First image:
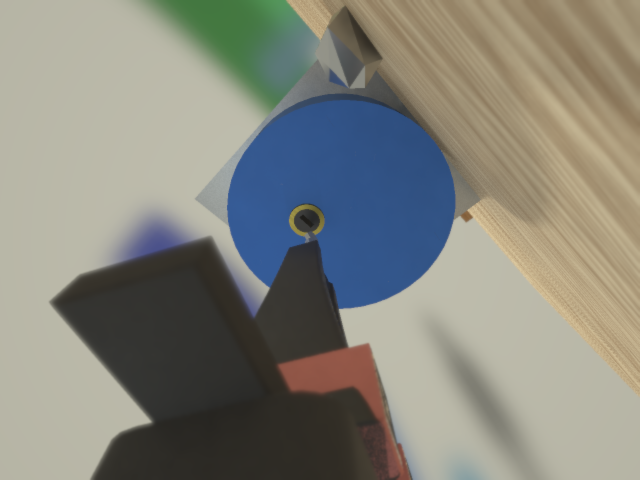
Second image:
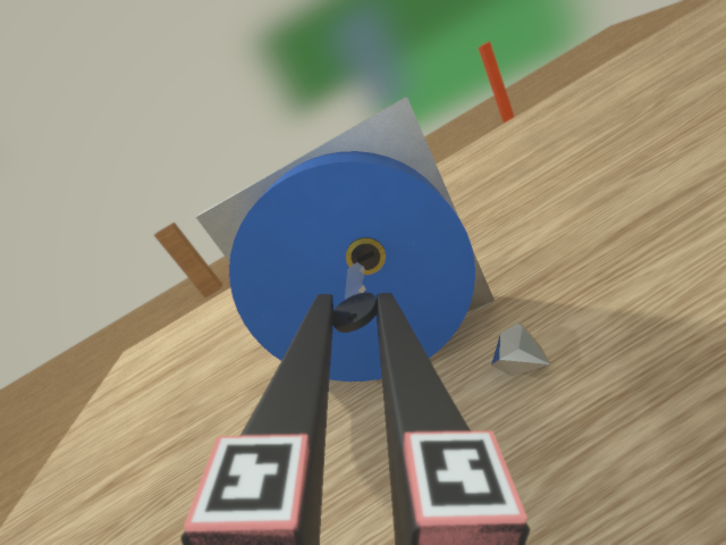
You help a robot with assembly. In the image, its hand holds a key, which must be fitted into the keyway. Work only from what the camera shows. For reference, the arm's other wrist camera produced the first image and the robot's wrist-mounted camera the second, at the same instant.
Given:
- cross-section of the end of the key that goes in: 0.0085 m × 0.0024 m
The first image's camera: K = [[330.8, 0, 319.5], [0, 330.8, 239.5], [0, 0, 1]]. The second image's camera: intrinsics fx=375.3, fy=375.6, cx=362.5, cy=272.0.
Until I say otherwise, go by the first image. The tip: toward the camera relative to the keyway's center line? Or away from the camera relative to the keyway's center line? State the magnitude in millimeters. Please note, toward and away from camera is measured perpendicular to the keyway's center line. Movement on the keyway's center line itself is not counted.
away, 3.7 mm
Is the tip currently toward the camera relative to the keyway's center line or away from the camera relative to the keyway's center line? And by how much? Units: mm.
away, 3.7 mm
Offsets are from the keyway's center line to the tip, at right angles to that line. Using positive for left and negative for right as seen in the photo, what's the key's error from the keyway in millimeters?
-2.7 mm
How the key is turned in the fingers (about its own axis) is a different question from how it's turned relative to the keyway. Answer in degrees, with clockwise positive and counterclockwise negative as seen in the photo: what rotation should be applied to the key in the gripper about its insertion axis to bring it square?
+26°
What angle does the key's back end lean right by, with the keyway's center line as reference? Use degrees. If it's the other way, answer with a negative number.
2
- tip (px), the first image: [310, 233]
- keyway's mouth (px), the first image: [306, 221]
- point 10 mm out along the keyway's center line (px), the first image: [306, 229]
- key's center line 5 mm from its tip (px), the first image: [311, 237]
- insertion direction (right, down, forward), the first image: [0.00, -0.48, 0.88]
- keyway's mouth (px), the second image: [365, 257]
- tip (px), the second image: [356, 265]
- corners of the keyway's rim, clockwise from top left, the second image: [356, 258], [372, 250], [375, 255], [359, 263]
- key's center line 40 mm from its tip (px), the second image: [354, 312]
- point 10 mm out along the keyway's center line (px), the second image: [366, 265]
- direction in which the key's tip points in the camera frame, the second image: [0.00, -0.47, 0.88]
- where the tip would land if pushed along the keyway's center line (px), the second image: [356, 259]
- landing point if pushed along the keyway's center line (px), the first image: [311, 227]
